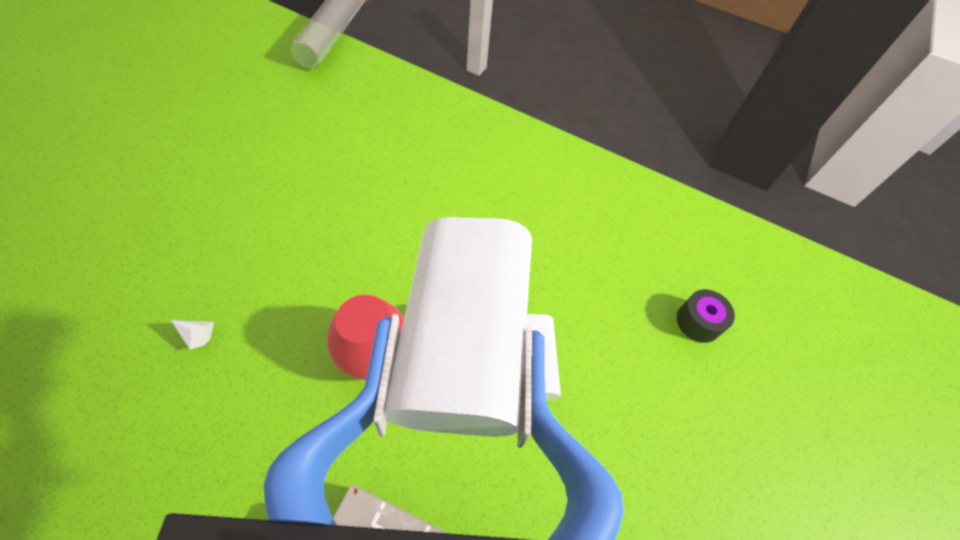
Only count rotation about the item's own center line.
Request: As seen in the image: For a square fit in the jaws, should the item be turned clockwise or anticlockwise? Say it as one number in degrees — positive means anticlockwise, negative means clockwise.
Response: -10.0
